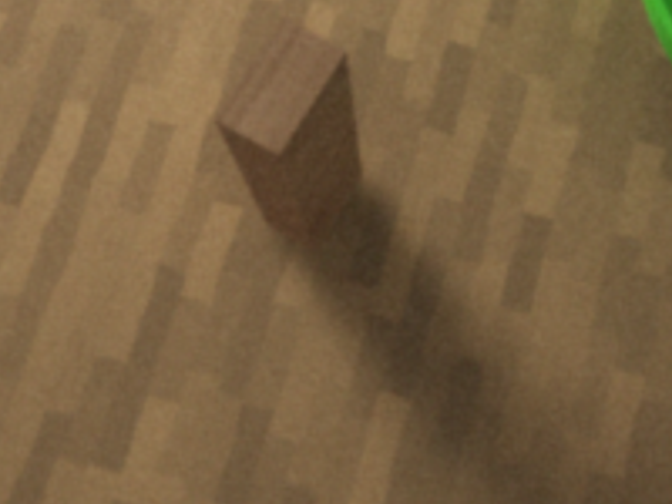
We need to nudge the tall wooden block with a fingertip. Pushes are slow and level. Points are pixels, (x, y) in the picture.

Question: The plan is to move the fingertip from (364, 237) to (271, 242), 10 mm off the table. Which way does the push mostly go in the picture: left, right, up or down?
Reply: left

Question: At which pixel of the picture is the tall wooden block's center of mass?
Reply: (301, 152)

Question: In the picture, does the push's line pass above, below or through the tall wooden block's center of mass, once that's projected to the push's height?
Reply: Below it

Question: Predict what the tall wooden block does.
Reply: It slides, and turns clockwise by about 40° (seen from above).
